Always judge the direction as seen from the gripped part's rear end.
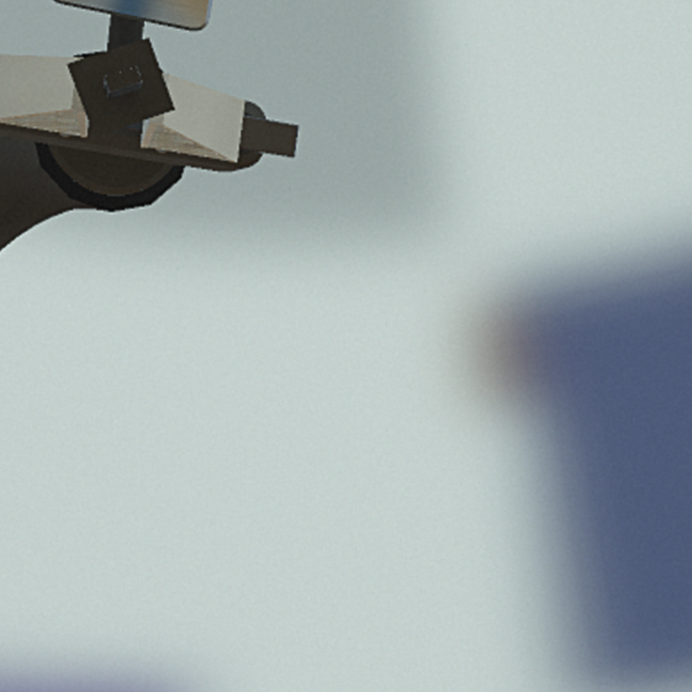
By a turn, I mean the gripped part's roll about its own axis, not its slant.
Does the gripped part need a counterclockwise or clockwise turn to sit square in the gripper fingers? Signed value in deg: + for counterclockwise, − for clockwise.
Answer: 28

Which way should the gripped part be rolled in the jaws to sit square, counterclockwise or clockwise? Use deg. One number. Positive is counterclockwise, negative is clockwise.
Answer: 28
